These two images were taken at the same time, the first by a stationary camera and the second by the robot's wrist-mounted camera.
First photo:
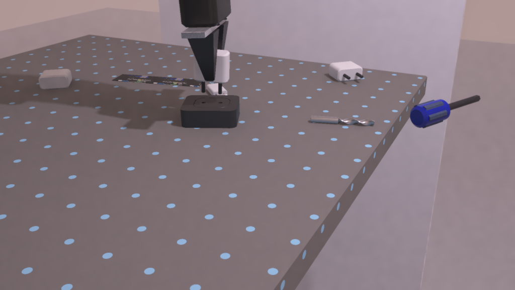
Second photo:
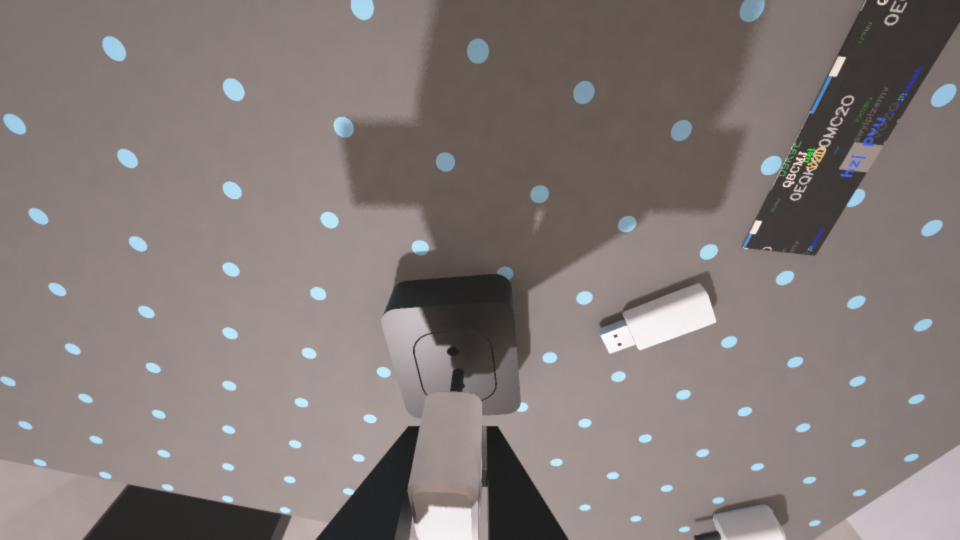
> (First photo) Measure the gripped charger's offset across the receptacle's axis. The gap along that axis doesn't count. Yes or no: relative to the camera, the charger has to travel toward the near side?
Yes

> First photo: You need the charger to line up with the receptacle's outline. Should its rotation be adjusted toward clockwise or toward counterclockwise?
It should be adjusted toward counterclockwise.

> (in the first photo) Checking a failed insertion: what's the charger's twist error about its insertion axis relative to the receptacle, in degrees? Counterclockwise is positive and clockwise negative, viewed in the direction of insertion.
-6°
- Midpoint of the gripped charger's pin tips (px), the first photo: (211, 93)
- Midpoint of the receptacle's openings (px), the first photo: (211, 102)
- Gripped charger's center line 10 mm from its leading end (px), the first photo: (211, 84)
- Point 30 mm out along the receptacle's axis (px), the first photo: (210, 76)
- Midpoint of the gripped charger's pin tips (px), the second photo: (459, 388)
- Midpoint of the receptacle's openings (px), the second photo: (456, 369)
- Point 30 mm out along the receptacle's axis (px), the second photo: (449, 432)
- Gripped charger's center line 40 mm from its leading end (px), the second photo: (447, 495)
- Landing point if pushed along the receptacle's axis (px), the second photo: (461, 368)
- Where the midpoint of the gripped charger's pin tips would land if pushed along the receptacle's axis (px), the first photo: (212, 102)
